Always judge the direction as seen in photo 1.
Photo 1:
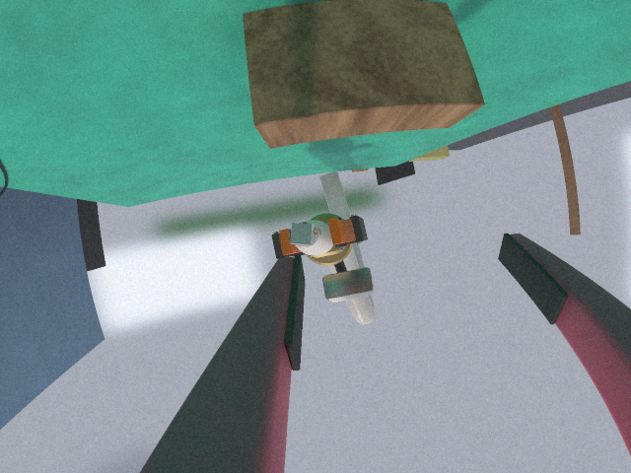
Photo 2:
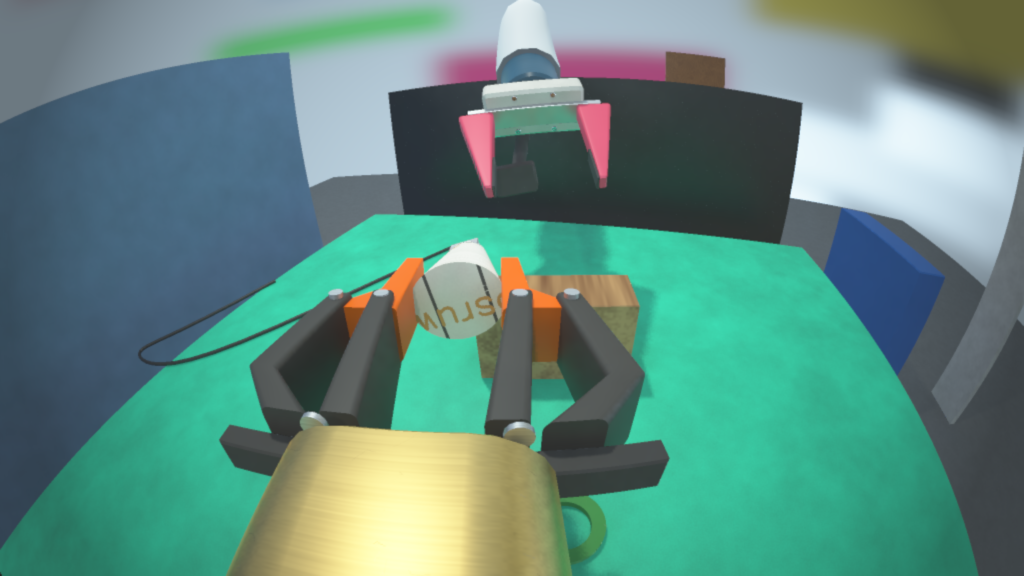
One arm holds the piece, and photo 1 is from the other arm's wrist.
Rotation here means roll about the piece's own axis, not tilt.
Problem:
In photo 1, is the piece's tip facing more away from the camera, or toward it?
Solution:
Toward
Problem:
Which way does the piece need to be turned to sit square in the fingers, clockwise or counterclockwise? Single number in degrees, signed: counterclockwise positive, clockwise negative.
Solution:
16
